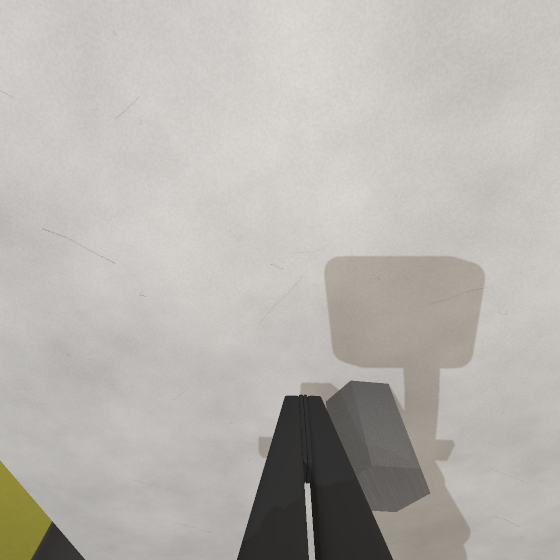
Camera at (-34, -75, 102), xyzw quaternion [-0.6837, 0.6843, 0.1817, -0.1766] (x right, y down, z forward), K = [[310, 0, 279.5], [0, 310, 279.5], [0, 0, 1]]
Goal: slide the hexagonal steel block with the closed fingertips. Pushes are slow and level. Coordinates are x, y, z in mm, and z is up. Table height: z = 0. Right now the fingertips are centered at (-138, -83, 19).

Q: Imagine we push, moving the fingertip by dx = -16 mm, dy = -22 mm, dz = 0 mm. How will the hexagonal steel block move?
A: It slides along with almost no turn.
